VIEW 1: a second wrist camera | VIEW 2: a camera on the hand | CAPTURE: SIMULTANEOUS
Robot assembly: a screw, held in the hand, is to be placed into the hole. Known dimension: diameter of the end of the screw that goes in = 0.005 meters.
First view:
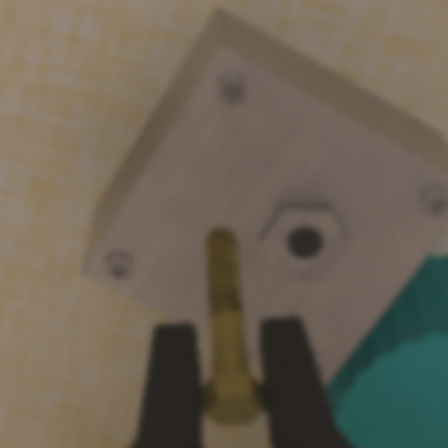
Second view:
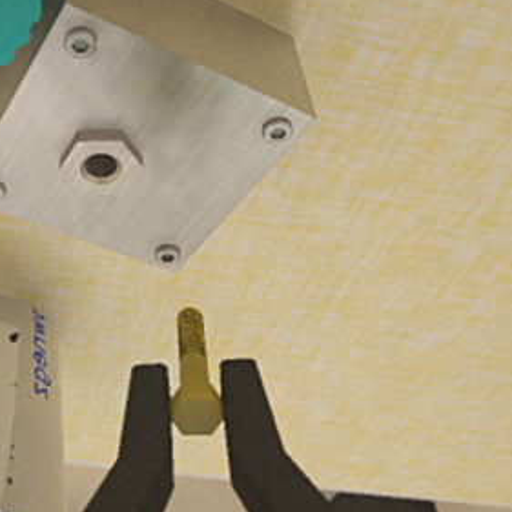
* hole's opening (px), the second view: (101, 169)
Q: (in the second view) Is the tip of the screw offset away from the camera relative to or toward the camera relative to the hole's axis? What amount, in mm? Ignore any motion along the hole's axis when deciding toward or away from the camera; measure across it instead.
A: away, 15.5 mm
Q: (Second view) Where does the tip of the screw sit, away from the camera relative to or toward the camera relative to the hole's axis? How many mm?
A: away, 15.5 mm
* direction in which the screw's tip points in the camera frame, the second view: [0.05, -0.38, 0.92]
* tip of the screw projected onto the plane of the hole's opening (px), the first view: (217, 169)
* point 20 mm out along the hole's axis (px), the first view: (319, 305)
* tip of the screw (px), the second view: (189, 317)
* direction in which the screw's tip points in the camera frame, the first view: [0.01, -0.69, 0.72]
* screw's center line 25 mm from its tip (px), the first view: (231, 382)
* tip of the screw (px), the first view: (220, 236)
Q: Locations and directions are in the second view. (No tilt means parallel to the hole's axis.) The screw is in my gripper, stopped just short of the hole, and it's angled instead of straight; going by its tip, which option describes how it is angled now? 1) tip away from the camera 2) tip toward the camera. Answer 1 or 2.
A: 1
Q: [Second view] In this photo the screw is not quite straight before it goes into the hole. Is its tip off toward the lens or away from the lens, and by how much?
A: Away from the lens, 23°
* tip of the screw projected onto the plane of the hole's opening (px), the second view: (181, 220)
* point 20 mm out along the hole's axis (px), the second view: (100, 244)
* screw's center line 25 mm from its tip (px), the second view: (196, 399)
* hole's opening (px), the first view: (305, 246)
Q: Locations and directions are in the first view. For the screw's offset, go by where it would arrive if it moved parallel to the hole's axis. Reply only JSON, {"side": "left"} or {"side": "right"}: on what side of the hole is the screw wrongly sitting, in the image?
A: {"side": "left"}
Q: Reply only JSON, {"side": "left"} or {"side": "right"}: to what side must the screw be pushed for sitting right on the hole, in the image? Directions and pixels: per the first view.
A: {"side": "right"}
